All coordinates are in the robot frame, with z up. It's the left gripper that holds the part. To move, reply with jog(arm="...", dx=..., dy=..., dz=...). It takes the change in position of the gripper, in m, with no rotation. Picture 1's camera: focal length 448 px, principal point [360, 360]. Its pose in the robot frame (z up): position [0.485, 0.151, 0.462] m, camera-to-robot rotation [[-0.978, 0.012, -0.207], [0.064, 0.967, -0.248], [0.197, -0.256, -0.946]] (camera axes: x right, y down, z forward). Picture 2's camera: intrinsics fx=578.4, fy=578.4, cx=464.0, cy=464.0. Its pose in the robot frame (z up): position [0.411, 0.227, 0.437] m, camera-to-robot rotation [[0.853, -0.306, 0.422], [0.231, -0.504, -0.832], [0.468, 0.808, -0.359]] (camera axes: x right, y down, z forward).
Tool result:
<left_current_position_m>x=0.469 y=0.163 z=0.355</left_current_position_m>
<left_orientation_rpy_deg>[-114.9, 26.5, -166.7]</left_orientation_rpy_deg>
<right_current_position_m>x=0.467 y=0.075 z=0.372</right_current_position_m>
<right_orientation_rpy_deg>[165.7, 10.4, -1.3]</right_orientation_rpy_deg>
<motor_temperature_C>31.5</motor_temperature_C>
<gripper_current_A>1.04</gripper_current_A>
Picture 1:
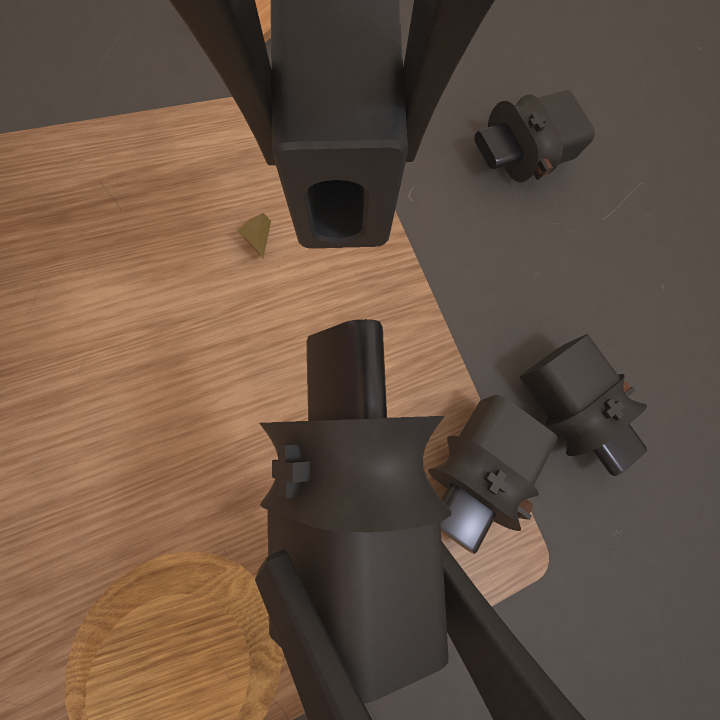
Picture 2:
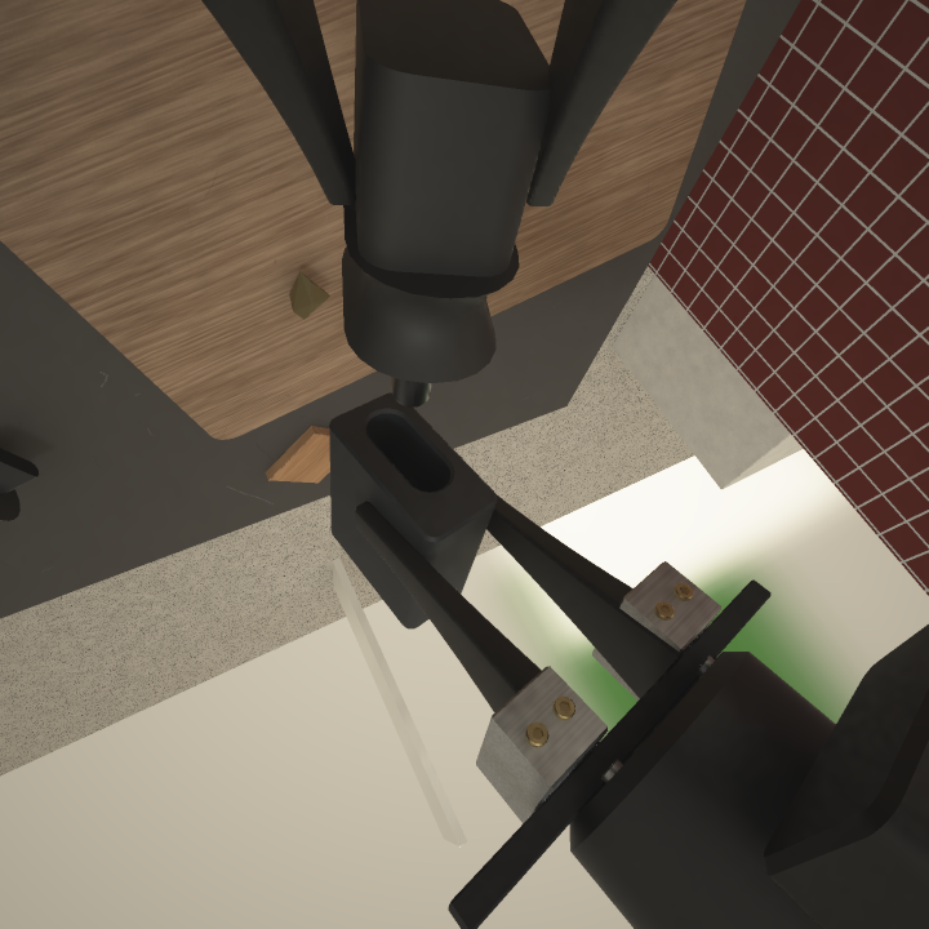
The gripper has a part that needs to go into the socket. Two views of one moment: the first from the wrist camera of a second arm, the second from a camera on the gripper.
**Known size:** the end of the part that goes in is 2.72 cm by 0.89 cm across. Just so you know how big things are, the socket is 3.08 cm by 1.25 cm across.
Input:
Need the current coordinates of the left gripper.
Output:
x=0.469 y=0.163 z=0.355
